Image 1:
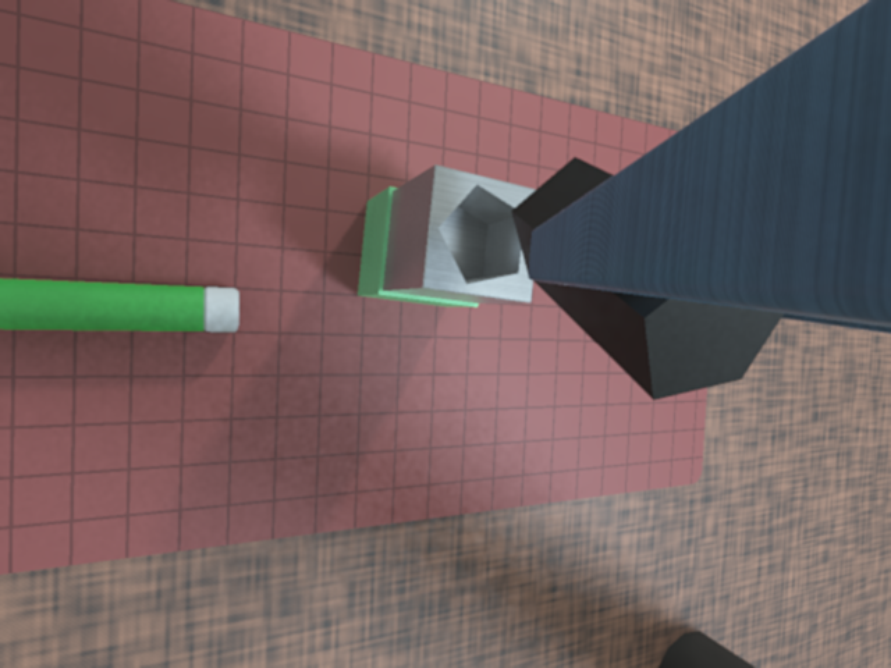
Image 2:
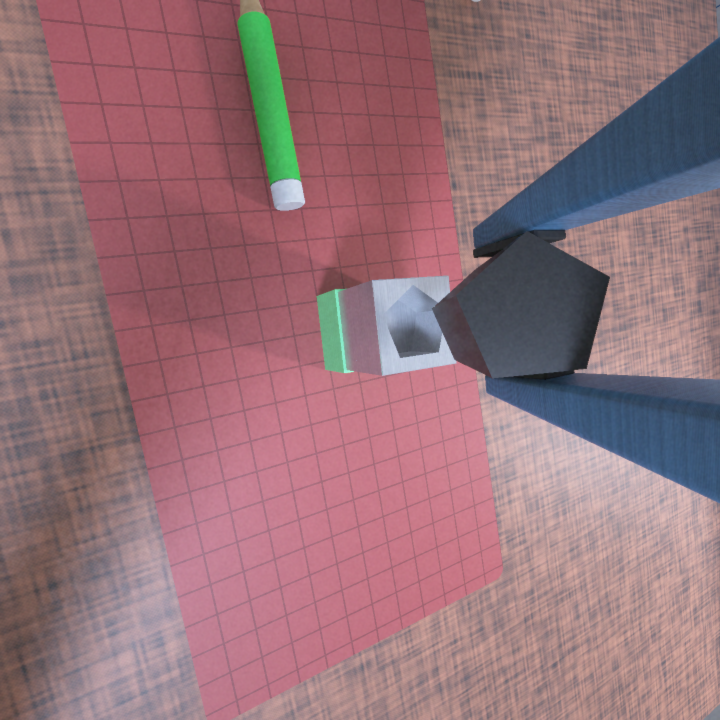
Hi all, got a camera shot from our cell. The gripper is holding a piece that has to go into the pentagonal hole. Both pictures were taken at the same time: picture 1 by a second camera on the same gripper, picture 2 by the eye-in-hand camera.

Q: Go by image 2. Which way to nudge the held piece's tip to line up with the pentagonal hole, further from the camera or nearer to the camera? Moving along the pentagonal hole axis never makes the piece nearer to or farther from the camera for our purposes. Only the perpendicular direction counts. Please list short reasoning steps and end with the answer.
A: Image 2: tip at (479, 318), pentagonal hole at (416, 323)
Image 1: tip at (567, 223), pentagonal hole at (486, 237)
Let g be the gap along the axis, d the offset away from image 2's camera, and s the offset downward in image 2
s ≈ 0.0 mm
In image 2 it looks 22.2 mm out along the axis: 0.52 g + 0.85 d = 22.2
In image 1 it looks 1.5 mm across the axis (down is positive): -0.92 d + 0.38 s = 1.5
Solving: g = 45.4 mm, d = -1.6 mm
=> further

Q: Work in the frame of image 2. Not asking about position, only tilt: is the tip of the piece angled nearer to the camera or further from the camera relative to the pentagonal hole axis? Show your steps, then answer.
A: If it were straight, the piece would be seen about 40° from end-on
It's seen about 12° from end-on
Its tail end leans 40 - 12 = 28° nearer to the camera, so its tip points further from the camera
=> further

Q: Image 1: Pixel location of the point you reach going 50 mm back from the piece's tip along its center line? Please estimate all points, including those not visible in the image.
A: (695, 313)

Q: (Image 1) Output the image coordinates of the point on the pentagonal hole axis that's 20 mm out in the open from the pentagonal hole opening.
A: (517, 229)

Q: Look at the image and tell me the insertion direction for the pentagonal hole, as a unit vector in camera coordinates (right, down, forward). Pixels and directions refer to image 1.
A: [-0.41, -0.05, 0.91]

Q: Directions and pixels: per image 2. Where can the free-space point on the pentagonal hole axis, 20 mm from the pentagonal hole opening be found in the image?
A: (442, 321)

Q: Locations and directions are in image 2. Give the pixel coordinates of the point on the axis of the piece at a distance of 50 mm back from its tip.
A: (525, 311)

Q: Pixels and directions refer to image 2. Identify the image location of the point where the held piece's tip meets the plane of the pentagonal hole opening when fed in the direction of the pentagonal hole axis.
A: (413, 324)

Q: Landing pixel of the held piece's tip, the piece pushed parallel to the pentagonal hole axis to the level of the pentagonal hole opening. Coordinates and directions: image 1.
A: (485, 241)
